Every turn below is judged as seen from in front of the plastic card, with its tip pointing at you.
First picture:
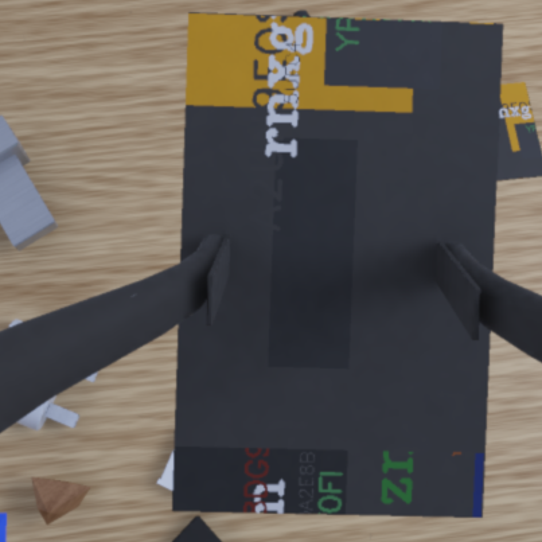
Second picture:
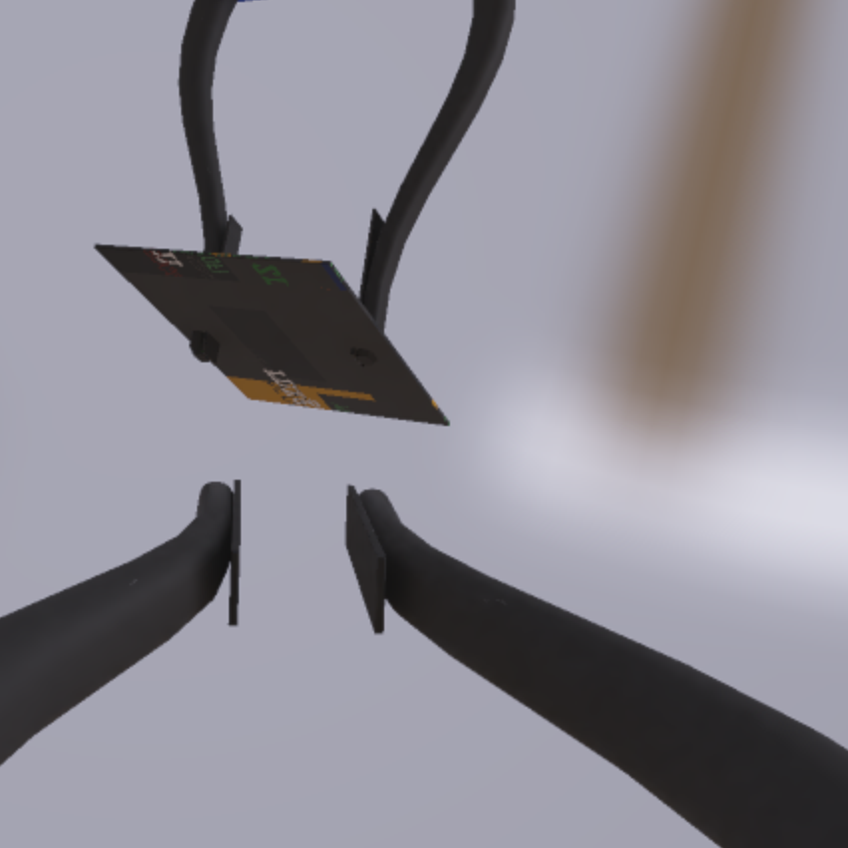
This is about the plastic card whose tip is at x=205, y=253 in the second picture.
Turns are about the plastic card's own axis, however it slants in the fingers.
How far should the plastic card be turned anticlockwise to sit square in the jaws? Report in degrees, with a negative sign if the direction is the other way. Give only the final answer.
5.6
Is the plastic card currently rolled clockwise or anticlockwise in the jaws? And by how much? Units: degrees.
Clockwise, 5.6°
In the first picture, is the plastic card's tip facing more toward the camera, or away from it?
Away
